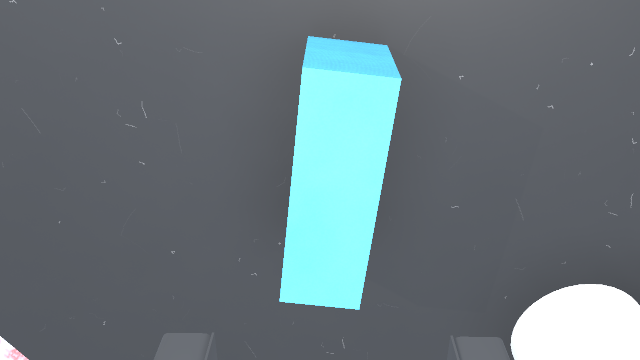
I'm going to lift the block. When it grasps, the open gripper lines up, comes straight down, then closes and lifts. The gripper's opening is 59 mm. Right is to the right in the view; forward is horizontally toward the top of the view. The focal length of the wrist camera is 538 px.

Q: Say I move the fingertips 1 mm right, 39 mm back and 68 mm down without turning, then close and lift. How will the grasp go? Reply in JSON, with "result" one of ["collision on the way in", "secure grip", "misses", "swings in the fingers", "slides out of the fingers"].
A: {"result": "misses"}
